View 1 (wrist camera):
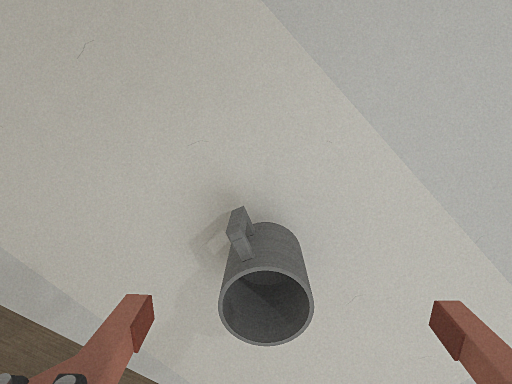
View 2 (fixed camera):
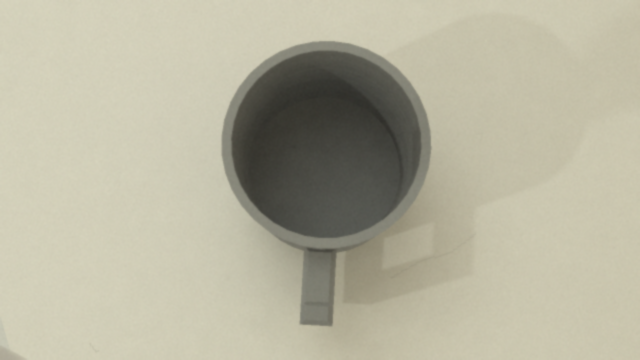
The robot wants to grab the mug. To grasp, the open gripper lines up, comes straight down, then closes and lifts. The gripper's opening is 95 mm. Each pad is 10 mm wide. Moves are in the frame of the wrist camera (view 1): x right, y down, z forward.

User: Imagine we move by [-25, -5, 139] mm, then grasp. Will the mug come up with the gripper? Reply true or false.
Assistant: true
